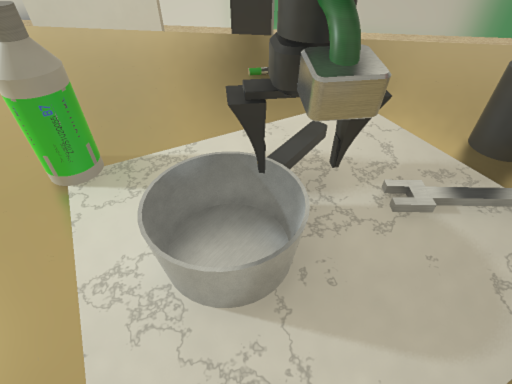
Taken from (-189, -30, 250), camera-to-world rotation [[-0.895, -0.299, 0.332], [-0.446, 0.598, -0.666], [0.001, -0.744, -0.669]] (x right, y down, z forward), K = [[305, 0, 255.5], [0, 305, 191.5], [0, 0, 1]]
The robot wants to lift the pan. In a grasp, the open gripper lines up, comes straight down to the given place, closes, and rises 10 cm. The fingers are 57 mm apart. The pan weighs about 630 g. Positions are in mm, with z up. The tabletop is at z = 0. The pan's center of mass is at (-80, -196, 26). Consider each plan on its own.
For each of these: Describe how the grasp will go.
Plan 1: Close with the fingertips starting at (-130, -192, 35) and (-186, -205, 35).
It's held firmly, and lifts cleanly.
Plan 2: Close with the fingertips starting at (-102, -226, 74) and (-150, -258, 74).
The fingers miss it, and close on air.
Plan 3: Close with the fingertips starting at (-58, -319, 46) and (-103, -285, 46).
A finger hits the pan on the way in.
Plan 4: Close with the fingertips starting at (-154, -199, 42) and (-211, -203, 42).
A finger hits the pan on the way in.
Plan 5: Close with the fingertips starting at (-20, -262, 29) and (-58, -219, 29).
It's held firmly, and lifts cleanly.
